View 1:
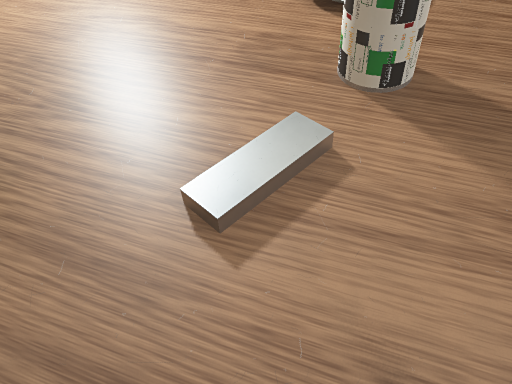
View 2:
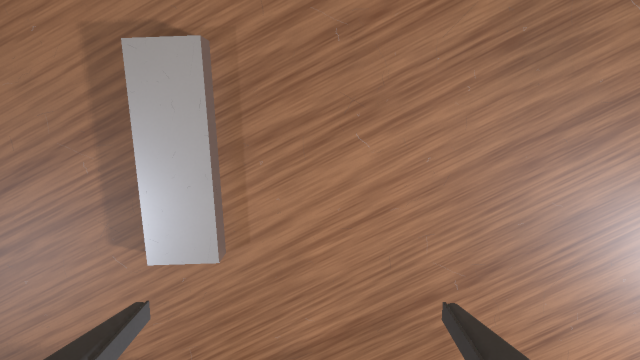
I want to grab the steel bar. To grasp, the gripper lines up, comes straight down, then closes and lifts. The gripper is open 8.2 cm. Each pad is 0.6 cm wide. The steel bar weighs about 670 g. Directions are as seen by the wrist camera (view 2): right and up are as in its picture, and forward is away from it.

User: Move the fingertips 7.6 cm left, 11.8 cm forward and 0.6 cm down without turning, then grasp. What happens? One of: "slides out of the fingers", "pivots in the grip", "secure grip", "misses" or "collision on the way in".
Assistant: pivots in the grip
